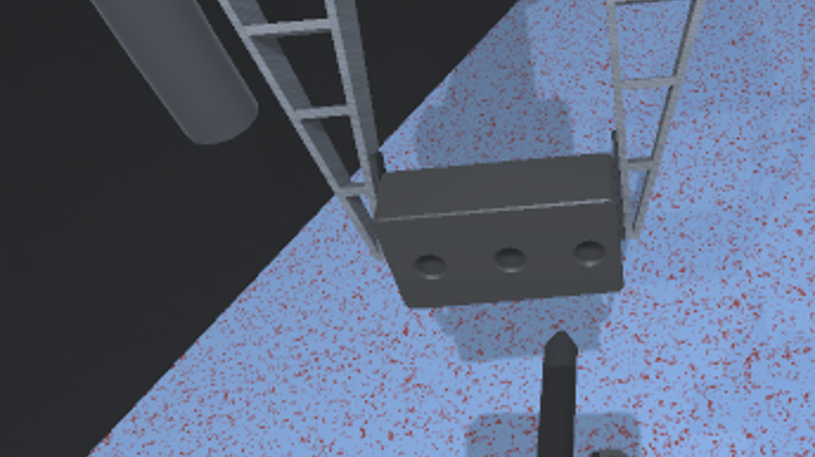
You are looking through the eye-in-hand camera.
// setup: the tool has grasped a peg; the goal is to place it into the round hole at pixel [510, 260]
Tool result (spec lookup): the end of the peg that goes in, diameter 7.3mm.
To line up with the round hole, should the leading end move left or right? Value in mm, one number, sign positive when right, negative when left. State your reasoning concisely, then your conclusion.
Leading end at (561, 333), round hole at (510, 260)
Gap along the axis ≈ 57.2 mm
Pushed straight in, it lands at (559, 168)
Its miss has a component of 47.6 px right
Scale that way ≈ 3.55 px/mm
Offset = 47.6 / 3.55 = 13.4 mm
So: -13.4
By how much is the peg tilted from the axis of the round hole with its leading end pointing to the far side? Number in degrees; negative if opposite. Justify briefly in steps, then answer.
If it were straight, the peg would be seen about 50° from end-on
It's seen about 49° from end-on
Its rear end leans 50 - 49 = 1° to the near side, so its leading end points to the far side
So: 1
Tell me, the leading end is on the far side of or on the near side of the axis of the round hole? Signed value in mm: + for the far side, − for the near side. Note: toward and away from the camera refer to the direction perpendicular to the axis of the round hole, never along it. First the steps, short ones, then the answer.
Leading end at (561, 333), round hole at (510, 260)
Gap along the axis ≈ 57.2 mm
Pushed straight in, it lands at (559, 168)
Its miss has a component of 92.8 px to the near side
Scale that way ≈ 2.65 px/mm
Offset = 92.8 / 2.65 = 35.0 mm
So: -35.0
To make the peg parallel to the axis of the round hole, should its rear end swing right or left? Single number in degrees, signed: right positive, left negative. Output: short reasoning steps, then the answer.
Leading end at (561, 333)
30 mm back along its center line: (555, 447)
If it were straight, that would be at (563, 449)
The difference has a component of 8.3 px left
At about 5.04 px/mm, that's 8.3 / 5.04 = 1.6 mm
Its rear end leans asin(1.6 / 30) = 3° that way, so its leading end points right
So: 3
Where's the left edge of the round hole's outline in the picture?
(495, 260)
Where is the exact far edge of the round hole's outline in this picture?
(510, 270)
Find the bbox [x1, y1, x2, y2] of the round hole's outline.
[495, 249, 525, 270]
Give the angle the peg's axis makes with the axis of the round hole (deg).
4
